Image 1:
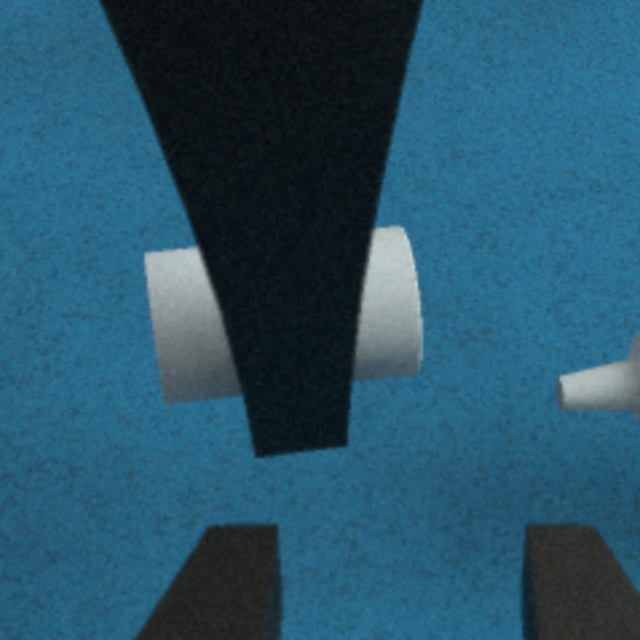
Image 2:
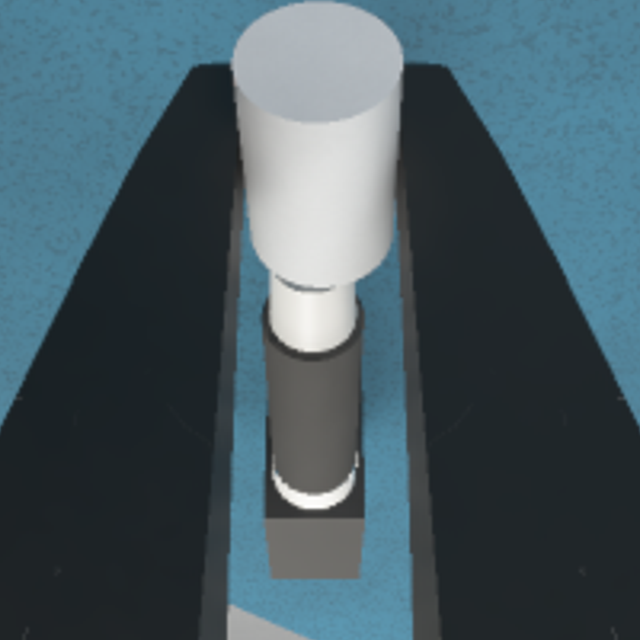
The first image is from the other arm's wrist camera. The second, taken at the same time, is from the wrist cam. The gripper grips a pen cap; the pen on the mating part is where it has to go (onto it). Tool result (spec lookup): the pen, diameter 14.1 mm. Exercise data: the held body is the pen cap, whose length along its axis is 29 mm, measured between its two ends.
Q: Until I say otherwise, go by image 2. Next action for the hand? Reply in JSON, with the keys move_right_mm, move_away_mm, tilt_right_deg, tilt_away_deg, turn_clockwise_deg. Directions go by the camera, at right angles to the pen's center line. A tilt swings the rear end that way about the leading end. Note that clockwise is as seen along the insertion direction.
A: {"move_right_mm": -1.3, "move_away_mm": 16.4, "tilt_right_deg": 1, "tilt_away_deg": 1, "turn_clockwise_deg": 0}
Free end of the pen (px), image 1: [559, 394]
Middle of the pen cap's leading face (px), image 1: [408, 300]
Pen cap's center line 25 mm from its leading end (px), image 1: [192, 325]
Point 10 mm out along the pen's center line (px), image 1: [481, 403]
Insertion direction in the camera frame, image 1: [0.99, -0.12, 0.11]
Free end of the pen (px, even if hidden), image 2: [311, 215]
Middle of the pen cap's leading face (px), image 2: [322, 229]
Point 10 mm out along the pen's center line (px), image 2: [311, 171]
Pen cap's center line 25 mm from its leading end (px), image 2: [318, 87]
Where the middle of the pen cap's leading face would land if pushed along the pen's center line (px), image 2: [321, 312]
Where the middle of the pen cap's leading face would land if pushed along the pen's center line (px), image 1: [567, 283]
